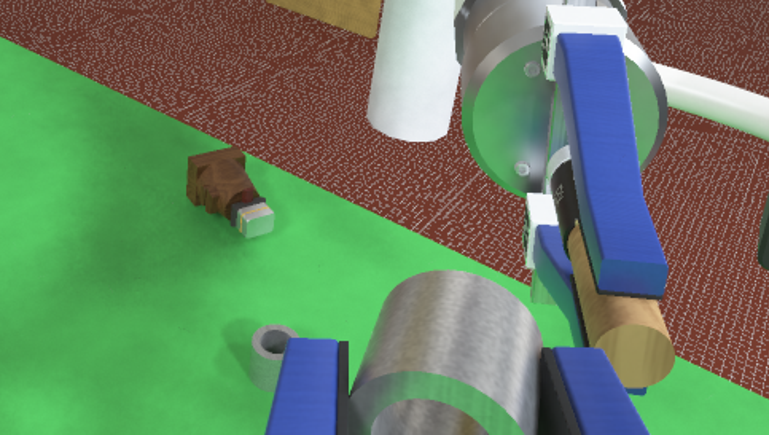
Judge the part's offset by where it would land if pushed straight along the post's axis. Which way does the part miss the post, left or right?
left

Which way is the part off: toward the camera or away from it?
Toward the camera, 34.2 mm.

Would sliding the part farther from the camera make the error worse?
No

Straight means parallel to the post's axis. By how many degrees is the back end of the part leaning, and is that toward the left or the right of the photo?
8°, toward the left.
